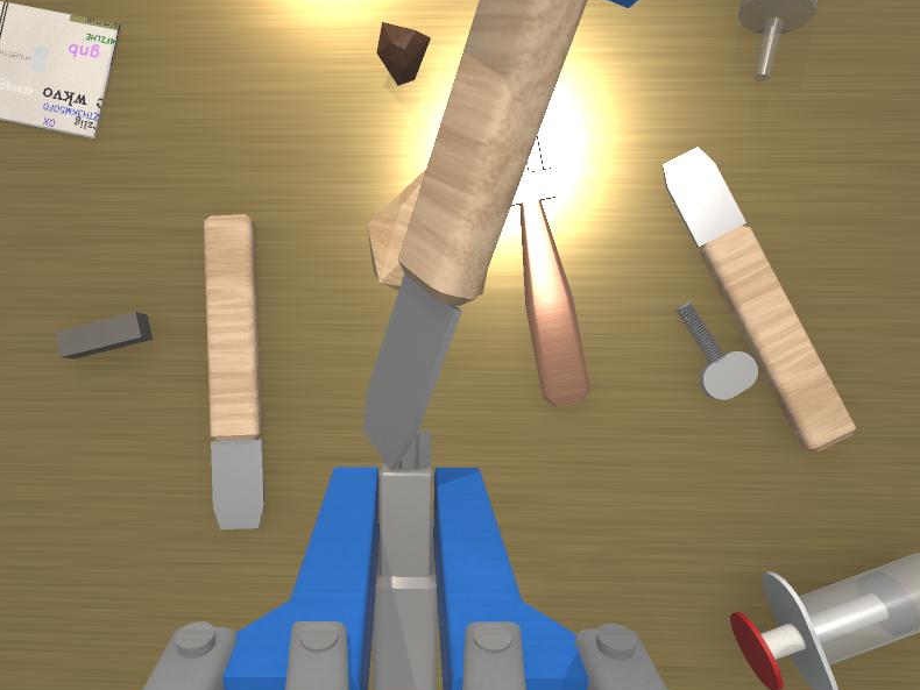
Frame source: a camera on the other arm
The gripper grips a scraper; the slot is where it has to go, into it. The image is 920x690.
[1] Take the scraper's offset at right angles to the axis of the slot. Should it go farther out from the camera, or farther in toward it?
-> Farther out from the camera, 5.9 mm.
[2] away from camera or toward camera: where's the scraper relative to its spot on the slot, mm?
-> toward camera, 5.9 mm
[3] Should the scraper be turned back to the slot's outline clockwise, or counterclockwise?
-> clockwise
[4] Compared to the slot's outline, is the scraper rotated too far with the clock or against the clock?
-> against
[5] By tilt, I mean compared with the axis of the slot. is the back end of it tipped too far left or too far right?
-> right
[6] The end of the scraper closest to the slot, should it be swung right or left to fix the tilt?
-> It should be swung right.
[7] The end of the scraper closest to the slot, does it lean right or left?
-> It leans left.
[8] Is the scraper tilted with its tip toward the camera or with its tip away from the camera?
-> It's tilted 9° with its tip away from the camera.
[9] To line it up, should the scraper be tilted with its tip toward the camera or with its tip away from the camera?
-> Tilt it 9° with its tip toward the camera.
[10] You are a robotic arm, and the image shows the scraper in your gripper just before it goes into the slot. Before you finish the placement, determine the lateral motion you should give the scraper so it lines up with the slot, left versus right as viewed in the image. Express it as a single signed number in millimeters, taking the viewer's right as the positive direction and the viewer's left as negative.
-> +5.7 mm
